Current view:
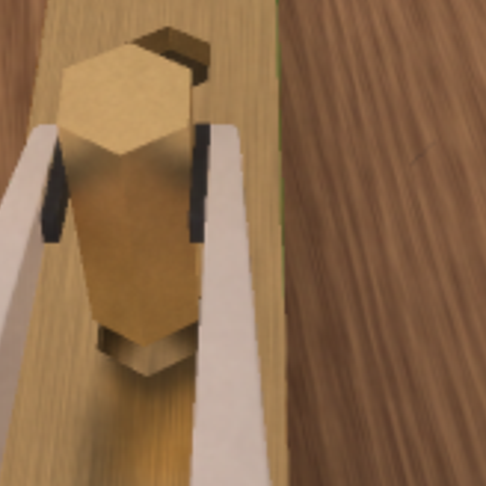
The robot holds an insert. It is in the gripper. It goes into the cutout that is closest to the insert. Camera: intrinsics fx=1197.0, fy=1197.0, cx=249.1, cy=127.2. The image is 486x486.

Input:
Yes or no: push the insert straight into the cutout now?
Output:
Yes. It's lined up and straight, so push it straight in.
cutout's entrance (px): (150, 323)
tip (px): (147, 293)
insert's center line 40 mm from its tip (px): (126, 107)
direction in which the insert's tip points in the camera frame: [-0.01, 0.64, 0.77]
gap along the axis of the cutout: 7.8 mm
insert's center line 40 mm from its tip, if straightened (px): (124, 107)
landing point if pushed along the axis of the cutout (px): (150, 322)
